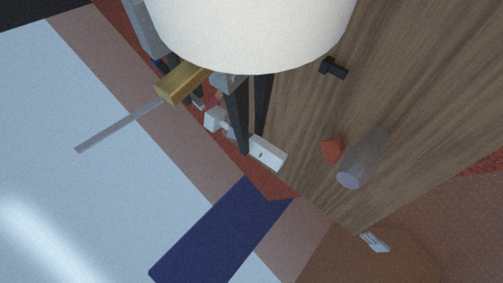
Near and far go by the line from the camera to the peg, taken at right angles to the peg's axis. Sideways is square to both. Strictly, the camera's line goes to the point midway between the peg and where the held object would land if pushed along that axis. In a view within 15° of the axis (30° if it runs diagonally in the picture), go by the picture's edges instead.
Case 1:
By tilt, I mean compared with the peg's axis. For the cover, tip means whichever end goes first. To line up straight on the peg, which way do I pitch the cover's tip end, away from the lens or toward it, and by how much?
Away from the lens, 3°
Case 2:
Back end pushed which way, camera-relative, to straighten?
Toward the camera.
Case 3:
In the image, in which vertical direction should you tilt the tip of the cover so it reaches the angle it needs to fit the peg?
Up
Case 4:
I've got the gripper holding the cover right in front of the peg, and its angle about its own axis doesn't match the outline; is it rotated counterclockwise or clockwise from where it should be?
It's rotated 21° clockwise from where it should be.
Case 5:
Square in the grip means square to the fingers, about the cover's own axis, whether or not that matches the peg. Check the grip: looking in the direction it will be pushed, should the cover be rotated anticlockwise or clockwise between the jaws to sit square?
It should be rotated anticlockwise between the jaws.
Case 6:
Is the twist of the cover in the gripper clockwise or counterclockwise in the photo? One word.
clockwise
